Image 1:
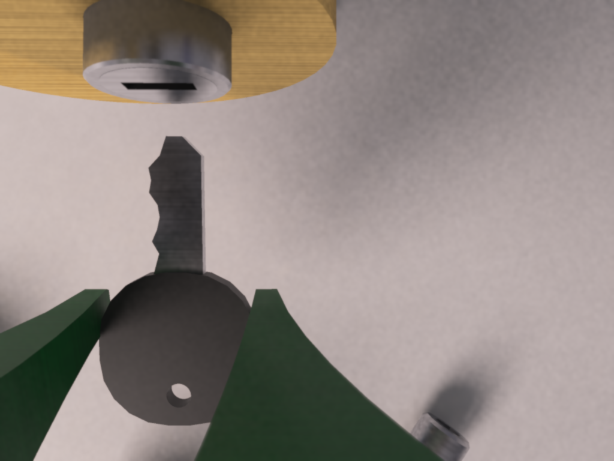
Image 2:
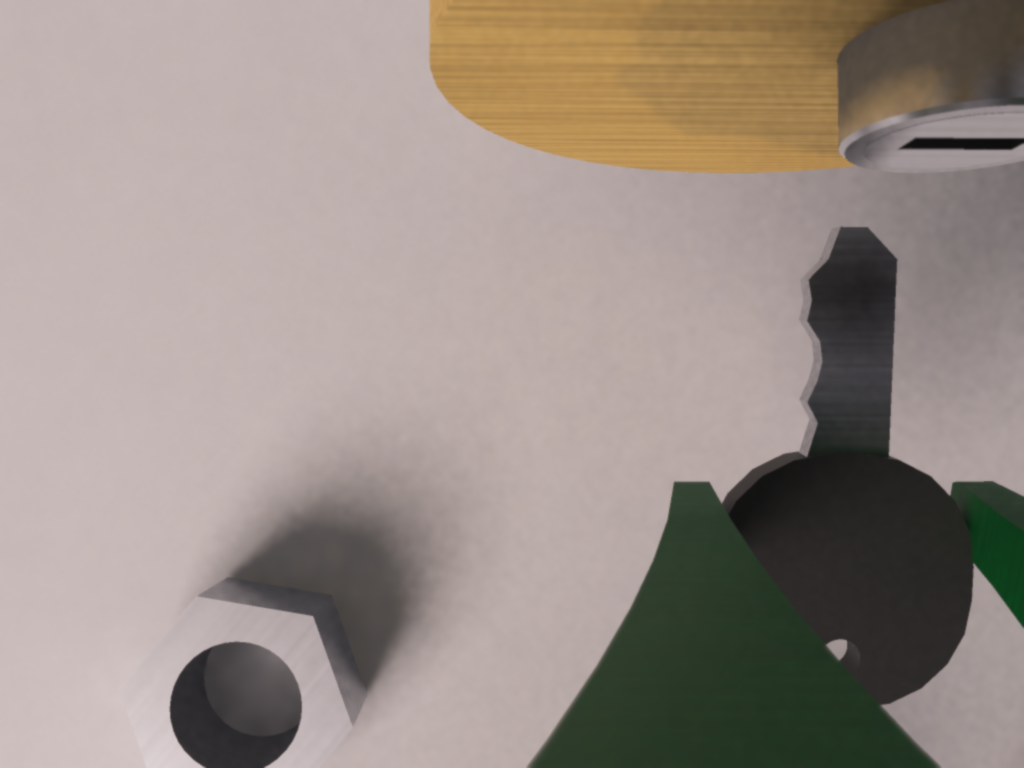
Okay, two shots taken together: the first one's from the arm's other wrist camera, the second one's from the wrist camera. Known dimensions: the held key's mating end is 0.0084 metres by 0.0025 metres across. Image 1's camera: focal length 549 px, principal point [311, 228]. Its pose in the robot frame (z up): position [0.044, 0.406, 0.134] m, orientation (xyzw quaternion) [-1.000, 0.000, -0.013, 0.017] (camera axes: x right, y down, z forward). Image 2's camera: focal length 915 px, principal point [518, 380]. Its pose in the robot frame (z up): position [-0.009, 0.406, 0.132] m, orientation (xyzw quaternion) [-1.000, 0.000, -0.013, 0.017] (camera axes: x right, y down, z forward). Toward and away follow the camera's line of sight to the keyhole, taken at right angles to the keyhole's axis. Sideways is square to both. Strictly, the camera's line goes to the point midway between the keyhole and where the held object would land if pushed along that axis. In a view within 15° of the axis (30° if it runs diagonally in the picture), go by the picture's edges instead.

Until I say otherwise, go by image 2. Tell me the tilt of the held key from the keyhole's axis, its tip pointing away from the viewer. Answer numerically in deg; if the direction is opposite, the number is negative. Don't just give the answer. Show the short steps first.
If it were straight, the held key would be seen about 79° from end-on
It's seen about 86° from end-on
Its rear end leans 86 - 79 = 7° away from the viewer, so its tip points toward the viewer
Answer: -7

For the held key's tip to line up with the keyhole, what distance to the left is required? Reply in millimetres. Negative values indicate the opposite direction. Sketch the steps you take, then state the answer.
Tip at [849, 227], keyhole at [964, 143]
Gap along the axis ≈ 2.8 mm
Pushed straight in, it lands at [848, 198]
Its miss has a component of 115.3 px to the left
Scale that way ≈ 12.7 px/mm
Offset = 115.3 / 12.7 = 9.1 mm
Answer: -9.1

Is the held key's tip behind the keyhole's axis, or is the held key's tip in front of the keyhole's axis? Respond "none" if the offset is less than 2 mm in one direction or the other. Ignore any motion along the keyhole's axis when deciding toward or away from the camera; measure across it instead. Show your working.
Image 2: tip at [849, 227], keyhole at [964, 143]
Image 1: tip at [175, 136], keyhole at [159, 86]
Let g be the gap along the axis, d the offset away from image 2's camera, and s the offset to the right in image 2
s ≈ -9.1 mm
In image 2 it looks 6.6 mm out along the axis: 0.97 g + 0.26 d + 0.02 s = 6.6
In image 1 it looks 2.5 mm across the axis (right is positive): 0.62 d + 0.78 s = 2.5
Solving: g = 2.8 mm, d = 15.5 mm
Answer: Behind

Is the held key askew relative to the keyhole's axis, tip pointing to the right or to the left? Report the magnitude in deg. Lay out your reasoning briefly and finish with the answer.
Tip at [849, 227]
30 mm back along its center line: [837, 535]
If it were straight, that would be at [853, 544]
The difference has a component of 17.8 px to the left
At about 11.02 px/mm, that's 17.8 / 11.02 = 1.6 mm
Its rear end leans asin(1.6 / 30) = 3° that way, so its tip points to the right
Answer: 3 degrees right

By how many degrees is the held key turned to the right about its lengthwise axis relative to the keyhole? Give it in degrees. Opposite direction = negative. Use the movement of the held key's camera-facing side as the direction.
-1

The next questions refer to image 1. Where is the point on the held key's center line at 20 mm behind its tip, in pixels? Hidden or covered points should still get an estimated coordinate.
[178, 261]

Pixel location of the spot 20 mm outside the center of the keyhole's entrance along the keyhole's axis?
[158, 244]

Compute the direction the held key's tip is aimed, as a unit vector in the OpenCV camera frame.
[0.00, -1.00, -0.10]

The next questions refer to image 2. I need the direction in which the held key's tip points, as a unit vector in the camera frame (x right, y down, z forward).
[0.00, -1.00, -0.10]

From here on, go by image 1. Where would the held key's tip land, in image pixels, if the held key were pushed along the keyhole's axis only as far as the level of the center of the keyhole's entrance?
[175, 118]

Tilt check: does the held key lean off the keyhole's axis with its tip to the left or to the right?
Left

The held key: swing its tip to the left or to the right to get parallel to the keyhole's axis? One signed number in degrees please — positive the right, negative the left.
2

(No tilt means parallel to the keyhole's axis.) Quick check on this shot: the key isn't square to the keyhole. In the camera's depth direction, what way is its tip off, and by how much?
Toward the camera, 7°
